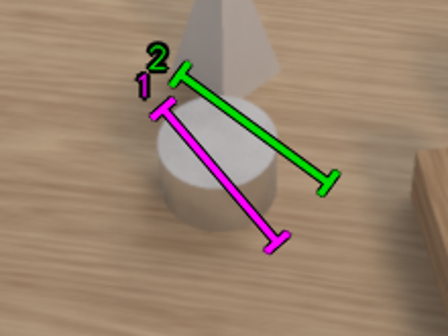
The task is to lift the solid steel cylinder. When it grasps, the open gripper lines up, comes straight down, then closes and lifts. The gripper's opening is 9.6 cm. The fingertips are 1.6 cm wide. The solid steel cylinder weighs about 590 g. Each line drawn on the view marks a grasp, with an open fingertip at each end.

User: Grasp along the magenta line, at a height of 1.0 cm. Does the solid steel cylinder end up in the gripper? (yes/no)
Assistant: yes
